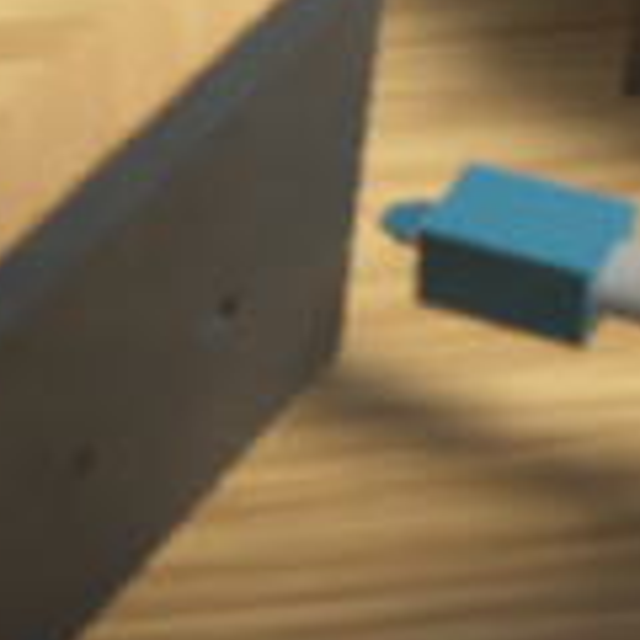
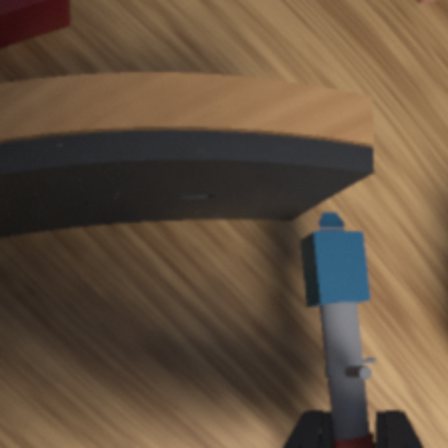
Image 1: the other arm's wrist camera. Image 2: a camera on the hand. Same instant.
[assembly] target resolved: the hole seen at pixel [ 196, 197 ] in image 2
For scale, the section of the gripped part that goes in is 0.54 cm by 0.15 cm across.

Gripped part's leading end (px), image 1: (382, 216)
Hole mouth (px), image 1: (218, 322)
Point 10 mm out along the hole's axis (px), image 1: (344, 370)
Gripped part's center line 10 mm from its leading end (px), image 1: (503, 248)
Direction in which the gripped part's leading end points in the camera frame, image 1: [-0.88, -0.27, 0.39]
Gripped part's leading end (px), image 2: (328, 212)
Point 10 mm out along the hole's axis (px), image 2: (196, 254)
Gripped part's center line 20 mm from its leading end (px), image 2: (339, 311)
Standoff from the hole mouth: 0.5 mm
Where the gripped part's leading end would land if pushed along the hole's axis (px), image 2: (328, 210)
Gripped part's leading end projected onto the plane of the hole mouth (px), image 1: (377, 214)

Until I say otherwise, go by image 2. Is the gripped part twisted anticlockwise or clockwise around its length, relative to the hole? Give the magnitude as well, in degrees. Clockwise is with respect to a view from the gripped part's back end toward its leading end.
0°

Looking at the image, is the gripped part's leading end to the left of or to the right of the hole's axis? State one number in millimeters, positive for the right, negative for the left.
23.6

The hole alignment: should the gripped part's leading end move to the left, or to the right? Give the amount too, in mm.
23.6 mm left

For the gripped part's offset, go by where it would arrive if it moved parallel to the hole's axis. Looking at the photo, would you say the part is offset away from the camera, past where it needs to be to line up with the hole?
Yes

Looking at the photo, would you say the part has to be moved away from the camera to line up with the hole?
No

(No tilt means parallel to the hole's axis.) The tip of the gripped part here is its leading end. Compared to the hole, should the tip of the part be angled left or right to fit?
Right.

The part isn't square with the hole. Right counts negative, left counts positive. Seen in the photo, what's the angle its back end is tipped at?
-4°

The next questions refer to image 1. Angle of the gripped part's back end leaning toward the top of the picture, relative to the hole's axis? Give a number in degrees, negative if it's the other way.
5

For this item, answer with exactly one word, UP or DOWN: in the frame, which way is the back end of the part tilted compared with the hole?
UP

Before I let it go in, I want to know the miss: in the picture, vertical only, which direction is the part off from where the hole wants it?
Up

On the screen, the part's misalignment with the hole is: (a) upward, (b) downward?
(a) upward
